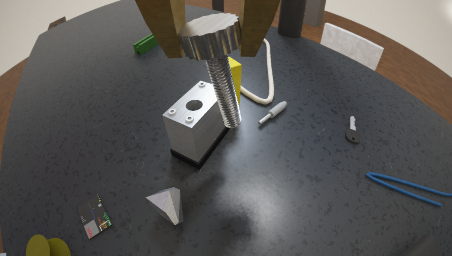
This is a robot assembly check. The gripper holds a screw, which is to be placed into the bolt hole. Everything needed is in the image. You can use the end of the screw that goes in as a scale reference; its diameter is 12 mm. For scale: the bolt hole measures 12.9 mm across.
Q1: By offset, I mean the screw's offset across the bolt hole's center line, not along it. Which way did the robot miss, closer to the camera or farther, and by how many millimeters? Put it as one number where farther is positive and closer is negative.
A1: -21.3 mm

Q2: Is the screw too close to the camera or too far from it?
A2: Too close

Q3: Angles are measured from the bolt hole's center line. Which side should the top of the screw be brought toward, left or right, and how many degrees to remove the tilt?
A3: Right, 11°

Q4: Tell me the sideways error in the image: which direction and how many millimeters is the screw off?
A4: Right, 25.8 mm

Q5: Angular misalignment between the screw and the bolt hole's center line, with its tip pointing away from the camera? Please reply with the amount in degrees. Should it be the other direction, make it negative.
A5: 1

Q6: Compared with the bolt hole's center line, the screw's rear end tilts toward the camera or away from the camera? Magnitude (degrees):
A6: 1° toward
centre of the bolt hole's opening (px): (194, 105)
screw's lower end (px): (232, 121)
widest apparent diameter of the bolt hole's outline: 17 px
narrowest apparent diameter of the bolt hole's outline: 11 px
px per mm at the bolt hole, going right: 1.4
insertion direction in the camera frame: [0.00, 0.69, 0.72]
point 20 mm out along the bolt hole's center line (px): (191, 82)
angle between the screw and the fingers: 11°
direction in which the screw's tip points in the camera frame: [0.19, 0.65, 0.74]
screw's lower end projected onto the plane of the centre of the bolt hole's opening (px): (232, 123)
